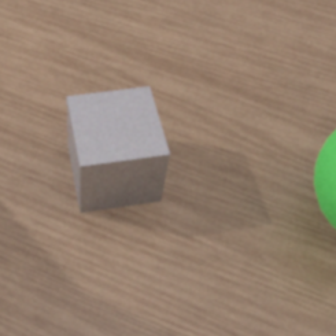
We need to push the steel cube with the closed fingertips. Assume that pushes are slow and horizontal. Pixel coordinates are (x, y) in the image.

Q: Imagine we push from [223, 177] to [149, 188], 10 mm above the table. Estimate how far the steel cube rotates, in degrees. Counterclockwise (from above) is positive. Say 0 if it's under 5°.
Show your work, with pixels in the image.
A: In the image, it goes mostly left.
The center of mass is at [114, 150]. Projected to the push's height, it's at [113, 162].
The push's line passes below the center of mass.
Pushing left, below the center of mass, turns it clockwise.
Answer: -37
